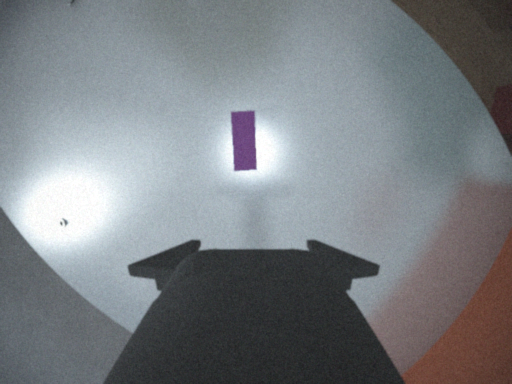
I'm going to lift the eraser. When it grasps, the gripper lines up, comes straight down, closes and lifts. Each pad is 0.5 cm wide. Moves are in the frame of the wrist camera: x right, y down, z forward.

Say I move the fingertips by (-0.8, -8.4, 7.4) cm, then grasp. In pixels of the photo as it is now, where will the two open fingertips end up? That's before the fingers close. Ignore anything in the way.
(210, 142) and (281, 142)

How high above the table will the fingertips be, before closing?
0.7 cm

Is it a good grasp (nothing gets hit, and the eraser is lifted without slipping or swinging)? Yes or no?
Yes

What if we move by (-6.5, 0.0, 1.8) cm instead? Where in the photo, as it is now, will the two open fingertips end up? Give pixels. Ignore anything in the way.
(131, 233) and (215, 237)

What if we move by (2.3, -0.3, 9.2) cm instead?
(242, 221) and (308, 220)

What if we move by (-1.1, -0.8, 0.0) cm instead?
(185, 230) and (290, 231)

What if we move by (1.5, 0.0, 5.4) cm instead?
(231, 229) and (309, 229)
